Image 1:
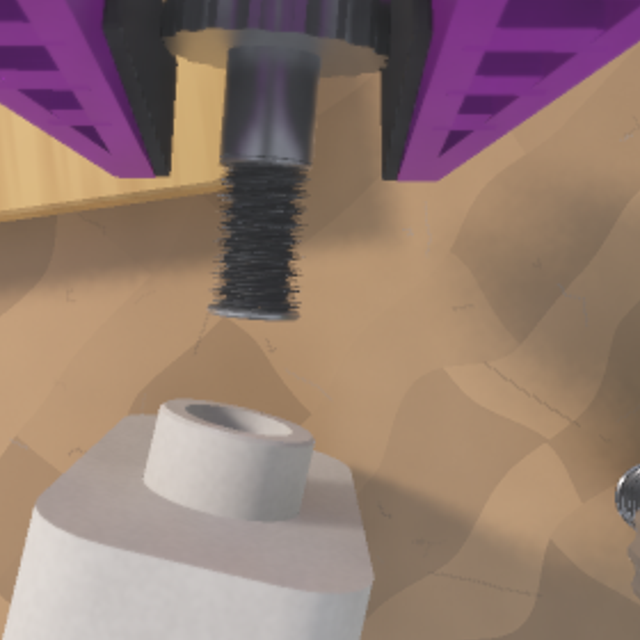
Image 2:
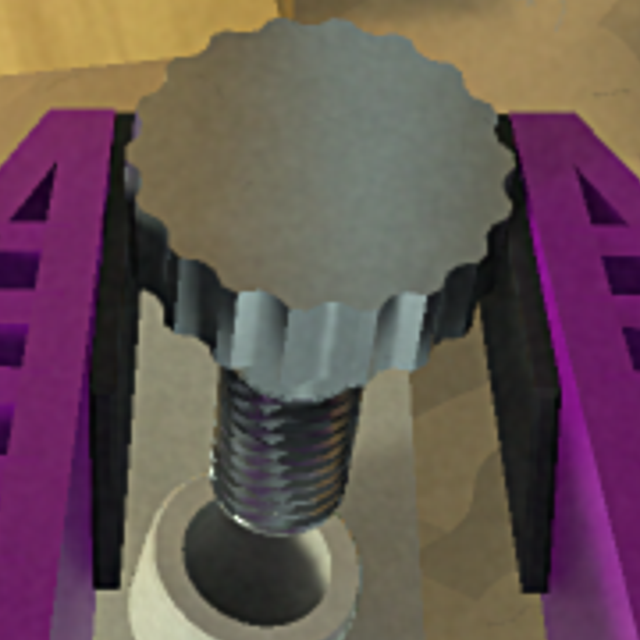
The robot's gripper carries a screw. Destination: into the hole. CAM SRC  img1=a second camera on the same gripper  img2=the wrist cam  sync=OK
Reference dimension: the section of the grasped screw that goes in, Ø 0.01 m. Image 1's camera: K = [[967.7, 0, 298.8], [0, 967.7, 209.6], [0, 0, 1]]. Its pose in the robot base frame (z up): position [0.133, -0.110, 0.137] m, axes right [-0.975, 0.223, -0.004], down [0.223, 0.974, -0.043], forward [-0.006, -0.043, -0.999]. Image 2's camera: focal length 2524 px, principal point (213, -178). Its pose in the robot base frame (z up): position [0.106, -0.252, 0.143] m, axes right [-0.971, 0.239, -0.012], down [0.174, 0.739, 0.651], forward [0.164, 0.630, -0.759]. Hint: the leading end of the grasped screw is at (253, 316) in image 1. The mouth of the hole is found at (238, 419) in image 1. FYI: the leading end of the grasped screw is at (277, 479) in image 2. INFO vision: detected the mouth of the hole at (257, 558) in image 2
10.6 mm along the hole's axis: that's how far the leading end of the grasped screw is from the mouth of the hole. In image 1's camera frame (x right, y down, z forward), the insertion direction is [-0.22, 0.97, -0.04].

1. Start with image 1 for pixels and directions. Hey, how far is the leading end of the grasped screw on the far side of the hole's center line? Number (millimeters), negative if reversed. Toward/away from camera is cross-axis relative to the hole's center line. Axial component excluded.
-0.5

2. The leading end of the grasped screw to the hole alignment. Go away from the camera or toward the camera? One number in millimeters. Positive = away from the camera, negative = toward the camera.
0.5

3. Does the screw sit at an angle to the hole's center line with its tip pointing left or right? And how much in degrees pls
right, 8 degrees

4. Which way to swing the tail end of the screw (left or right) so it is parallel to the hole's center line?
right
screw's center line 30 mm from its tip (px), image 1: (276, 25)
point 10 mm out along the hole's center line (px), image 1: (260, 323)
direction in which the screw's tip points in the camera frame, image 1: [-0.08, 1.00, -0.04]
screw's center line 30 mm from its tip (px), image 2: (315, 199)
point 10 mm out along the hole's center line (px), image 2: (287, 479)
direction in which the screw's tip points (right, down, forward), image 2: [-0.06, 0.75, 0.65]
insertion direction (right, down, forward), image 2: [-0.21, 0.74, 0.64]
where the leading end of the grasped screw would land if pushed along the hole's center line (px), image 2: (245, 562)
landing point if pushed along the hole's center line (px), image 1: (229, 418)

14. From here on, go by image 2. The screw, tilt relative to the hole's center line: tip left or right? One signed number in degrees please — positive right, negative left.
8

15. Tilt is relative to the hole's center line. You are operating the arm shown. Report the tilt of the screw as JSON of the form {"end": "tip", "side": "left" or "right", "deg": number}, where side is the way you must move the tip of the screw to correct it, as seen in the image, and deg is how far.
{"end": "tip", "side": "left", "deg": 8}
